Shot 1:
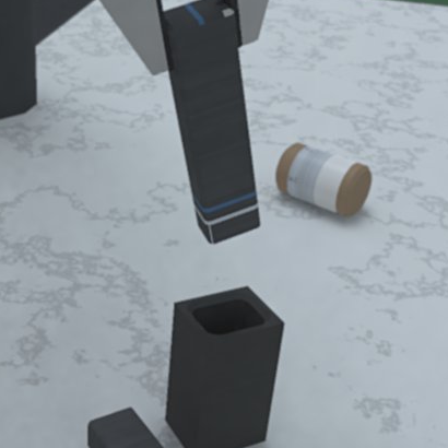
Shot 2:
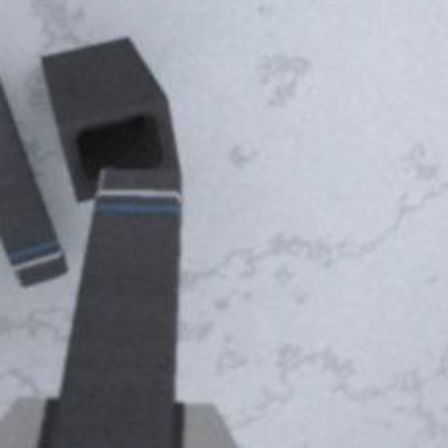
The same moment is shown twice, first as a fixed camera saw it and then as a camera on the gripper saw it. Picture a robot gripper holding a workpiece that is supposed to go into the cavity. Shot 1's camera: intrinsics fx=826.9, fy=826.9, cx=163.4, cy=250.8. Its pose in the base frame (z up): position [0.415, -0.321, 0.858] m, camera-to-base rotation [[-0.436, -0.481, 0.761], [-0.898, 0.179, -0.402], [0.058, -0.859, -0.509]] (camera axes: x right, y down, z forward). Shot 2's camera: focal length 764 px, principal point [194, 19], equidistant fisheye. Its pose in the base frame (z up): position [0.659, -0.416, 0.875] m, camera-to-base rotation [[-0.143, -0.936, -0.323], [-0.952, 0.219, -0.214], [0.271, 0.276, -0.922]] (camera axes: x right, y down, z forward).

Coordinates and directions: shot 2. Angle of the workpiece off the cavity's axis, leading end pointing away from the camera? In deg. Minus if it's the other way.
-2
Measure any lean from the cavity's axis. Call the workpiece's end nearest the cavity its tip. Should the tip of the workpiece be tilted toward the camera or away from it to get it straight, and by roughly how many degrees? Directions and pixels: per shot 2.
Away from the camera, 2°
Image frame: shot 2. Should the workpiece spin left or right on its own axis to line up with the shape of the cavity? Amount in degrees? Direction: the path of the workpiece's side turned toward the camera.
Left, 7 deg
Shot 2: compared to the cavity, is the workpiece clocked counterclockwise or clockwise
clockwise
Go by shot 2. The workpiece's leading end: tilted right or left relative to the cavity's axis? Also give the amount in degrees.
Right, 17 deg
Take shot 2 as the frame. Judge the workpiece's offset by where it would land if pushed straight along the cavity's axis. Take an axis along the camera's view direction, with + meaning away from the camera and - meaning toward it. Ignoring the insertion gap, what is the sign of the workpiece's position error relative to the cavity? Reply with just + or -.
-
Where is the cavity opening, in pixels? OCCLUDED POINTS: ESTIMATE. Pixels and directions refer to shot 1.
[228, 312]
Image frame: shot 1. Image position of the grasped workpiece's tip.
[229, 226]
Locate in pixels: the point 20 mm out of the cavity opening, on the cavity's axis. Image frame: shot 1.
[235, 252]
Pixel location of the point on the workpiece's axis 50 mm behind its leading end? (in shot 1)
[203, 68]
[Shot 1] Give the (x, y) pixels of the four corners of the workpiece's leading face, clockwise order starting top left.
[200, 225], [245, 209], [258, 228], [212, 245]
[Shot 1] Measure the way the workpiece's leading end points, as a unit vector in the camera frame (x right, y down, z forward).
[0.17, 0.73, 0.66]
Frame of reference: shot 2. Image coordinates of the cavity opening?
[121, 151]
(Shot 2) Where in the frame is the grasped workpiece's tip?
[141, 189]
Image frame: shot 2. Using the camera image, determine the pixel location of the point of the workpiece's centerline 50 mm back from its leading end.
[119, 397]
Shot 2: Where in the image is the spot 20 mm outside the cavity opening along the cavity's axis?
[140, 194]
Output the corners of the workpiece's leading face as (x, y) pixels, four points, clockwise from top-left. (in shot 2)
[104, 170], [177, 170], [177, 208], [107, 207]
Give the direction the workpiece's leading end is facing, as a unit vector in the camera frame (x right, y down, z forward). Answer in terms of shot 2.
[0.01, -0.40, 0.92]
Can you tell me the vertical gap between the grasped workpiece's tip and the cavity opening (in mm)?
25.8 mm
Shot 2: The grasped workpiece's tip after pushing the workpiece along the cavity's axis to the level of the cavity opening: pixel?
[117, 134]
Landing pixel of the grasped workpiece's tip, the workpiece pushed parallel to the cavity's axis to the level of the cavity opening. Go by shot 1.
[220, 304]
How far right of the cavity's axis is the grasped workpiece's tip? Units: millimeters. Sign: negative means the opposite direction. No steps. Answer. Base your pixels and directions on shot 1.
-2.6
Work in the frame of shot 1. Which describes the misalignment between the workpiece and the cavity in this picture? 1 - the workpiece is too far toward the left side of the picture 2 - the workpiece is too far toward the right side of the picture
1
